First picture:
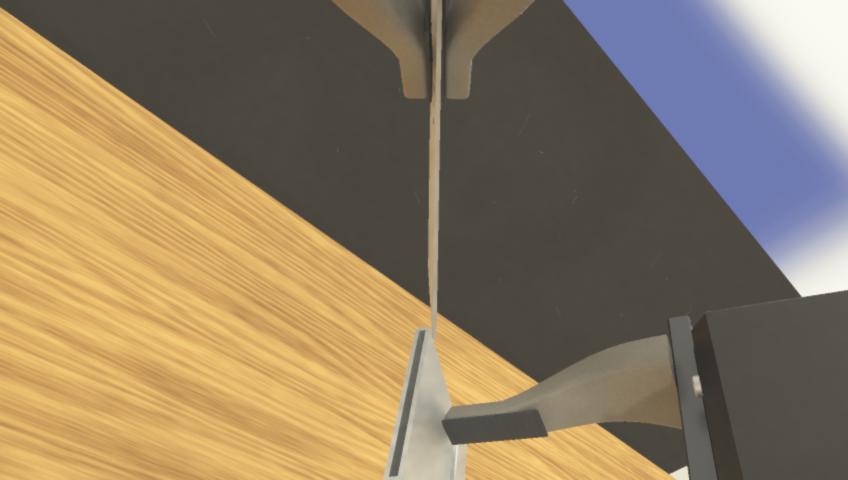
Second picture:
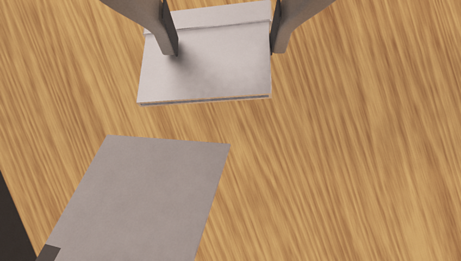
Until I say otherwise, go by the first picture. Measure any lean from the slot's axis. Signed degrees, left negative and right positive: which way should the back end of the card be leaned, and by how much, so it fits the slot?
-16°
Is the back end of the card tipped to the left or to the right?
right
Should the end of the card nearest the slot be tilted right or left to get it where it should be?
right
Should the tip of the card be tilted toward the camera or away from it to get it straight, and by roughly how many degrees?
Away from the camera, 9°
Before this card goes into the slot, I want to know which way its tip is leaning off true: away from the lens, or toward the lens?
Toward the lens
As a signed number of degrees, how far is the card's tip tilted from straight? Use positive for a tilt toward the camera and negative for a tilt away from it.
+9°
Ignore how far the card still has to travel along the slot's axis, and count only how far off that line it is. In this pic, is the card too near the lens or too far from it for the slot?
Too far
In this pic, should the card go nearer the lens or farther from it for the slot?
Nearer
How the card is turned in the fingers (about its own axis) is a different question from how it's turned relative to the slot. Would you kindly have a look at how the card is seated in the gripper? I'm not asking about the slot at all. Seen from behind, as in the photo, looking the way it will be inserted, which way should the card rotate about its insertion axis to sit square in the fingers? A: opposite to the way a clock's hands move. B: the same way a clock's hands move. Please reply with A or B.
B
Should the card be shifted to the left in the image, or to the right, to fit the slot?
It should be shifted to the left.
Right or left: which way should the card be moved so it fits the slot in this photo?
left
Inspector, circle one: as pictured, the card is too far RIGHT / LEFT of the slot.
Right
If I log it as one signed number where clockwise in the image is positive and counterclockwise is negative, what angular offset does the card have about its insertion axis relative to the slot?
-8°
